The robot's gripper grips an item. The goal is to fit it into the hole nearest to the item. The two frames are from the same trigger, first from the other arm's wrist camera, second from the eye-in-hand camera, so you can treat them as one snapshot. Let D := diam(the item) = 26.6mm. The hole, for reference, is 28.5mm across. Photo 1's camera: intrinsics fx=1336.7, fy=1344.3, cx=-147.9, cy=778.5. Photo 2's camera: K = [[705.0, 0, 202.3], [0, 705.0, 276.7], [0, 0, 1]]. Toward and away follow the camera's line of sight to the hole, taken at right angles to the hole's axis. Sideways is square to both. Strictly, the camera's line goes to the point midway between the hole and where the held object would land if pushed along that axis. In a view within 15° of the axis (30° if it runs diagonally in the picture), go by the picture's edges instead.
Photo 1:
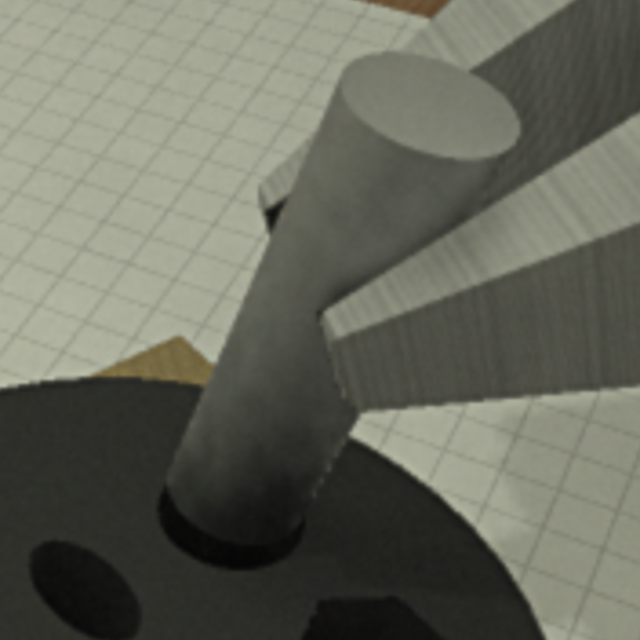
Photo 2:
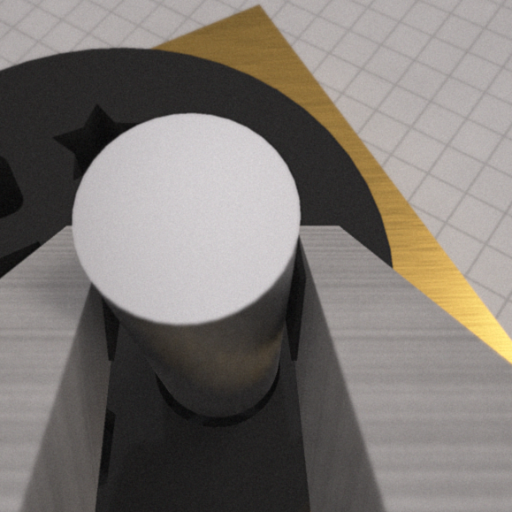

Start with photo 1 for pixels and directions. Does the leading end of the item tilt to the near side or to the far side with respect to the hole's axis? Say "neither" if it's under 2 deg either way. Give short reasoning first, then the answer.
Leading end at [235, 493]
50 mm back along its center line: [346, 269]
If it were straight, that would be at [304, 268]
The difference has a component of 10.7 px to the far side
At about 3.91 px/mm, that's 10.7 / 3.91 = 2.7 mm
Its top leans asin(2.7 / 50) = 3° that way, so its leading end points to the near side
So: Near side

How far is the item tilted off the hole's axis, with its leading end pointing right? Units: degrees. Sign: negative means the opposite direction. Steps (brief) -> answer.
Leading end at [235, 493]
50 mm back along its center line: [346, 269]
If it were straight, that would be at [304, 268]
The difference has a component of 40.6 px right
At about 6.4 px/mm, that's 40.6 / 6.4 = 6.3 mm
Its top leans asin(6.3 / 50) = 7° that way, so its leading end points left
So: -7
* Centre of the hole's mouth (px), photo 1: [230, 515]
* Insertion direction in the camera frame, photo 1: [0.02, 0.54, 0.84]
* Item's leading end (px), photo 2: [218, 356]
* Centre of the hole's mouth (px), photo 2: [217, 365]
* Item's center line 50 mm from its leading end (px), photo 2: [202, 286]
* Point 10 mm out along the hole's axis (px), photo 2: [215, 349]
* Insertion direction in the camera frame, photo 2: [0.06, 0.45, 0.89]
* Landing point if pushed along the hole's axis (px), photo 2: [219, 364]
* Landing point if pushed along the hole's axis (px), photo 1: [228, 513]

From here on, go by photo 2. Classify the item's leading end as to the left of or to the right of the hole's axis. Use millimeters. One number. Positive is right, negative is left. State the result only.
0.5

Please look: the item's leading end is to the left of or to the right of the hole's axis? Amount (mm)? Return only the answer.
Right, 0.5 mm
